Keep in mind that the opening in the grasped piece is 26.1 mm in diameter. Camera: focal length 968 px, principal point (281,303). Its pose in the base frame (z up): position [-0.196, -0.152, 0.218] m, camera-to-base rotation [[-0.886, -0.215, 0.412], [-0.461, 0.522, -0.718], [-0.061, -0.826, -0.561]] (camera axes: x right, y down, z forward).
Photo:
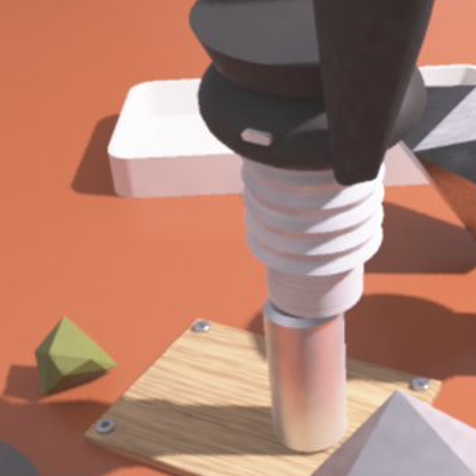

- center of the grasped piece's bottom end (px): (314,287)

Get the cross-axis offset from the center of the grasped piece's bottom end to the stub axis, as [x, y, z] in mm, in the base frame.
[3.2, 2.0, 0.0]

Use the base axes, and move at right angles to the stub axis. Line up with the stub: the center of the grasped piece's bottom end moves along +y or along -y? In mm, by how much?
+y, 2.0 mm
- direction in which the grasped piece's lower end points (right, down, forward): [0.04, 0.76, 0.65]

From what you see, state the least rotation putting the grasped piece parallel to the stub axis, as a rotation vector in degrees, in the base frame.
[5, 4, 0]

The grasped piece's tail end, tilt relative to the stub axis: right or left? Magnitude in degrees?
right, 1 deg
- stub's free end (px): (302,299)
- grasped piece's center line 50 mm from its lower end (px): (311,140)
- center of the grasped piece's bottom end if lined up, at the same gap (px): (302,288)

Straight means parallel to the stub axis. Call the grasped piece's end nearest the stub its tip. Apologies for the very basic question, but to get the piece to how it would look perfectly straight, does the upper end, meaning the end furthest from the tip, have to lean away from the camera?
Yes

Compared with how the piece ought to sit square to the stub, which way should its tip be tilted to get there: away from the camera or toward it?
Toward it
